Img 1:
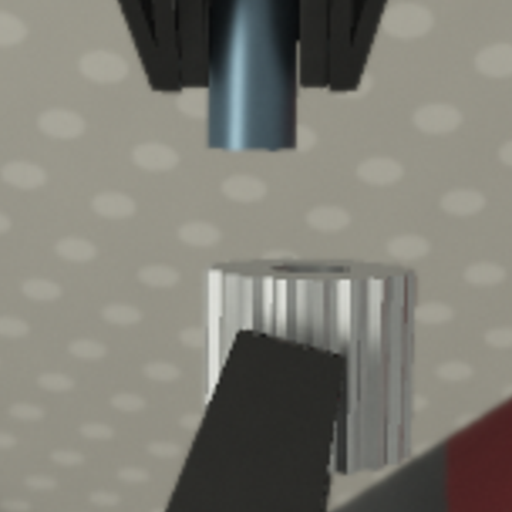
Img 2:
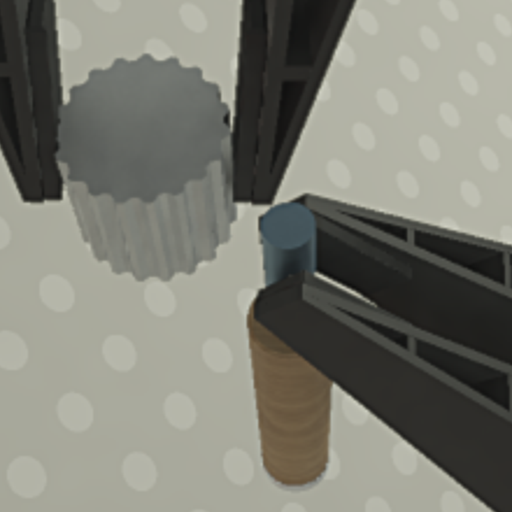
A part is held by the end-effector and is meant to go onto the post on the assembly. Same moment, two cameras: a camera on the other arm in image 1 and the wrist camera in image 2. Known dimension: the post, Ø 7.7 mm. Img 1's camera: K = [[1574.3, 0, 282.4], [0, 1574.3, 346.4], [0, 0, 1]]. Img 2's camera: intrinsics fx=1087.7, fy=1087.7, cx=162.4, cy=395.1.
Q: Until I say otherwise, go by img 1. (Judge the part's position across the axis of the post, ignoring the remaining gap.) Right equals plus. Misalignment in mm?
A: 5.8 mm
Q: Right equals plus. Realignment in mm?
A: -5.8 mm
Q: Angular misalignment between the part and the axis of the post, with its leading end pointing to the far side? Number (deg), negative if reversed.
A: 1
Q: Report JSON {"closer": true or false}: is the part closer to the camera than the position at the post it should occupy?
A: {"closer": false}
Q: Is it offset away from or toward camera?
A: Away
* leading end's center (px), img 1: [310, 268]
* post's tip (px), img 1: [251, 148]
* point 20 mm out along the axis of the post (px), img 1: [245, 373]
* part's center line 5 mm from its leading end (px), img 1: [309, 318]
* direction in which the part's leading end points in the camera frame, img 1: [0.02, -0.99, -0.15]
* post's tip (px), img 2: [287, 225]
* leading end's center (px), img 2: [158, 211]
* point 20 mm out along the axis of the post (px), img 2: [284, 139]
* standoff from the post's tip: 12.4 mm
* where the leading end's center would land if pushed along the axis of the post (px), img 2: [169, 259]
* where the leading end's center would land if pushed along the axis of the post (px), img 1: [314, 141]
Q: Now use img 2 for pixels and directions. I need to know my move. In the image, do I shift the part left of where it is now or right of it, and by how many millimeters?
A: Right of it, 17.2 mm
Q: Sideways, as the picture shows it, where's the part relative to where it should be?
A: Too far left
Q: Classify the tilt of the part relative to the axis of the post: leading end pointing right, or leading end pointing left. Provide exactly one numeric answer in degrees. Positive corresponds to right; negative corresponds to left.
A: -1
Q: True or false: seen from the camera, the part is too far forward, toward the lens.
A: True
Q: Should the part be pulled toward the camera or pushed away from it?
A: pushed
